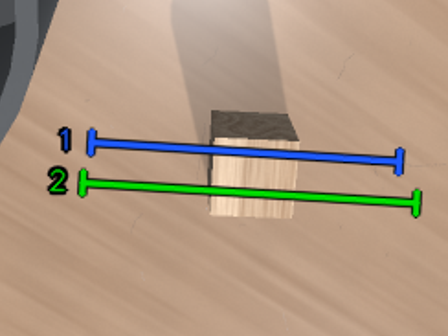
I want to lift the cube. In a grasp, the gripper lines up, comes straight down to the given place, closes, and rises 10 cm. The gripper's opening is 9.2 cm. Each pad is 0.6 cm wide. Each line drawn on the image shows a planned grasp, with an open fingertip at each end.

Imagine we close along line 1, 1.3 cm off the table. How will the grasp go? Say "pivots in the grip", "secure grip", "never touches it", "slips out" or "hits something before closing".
secure grip
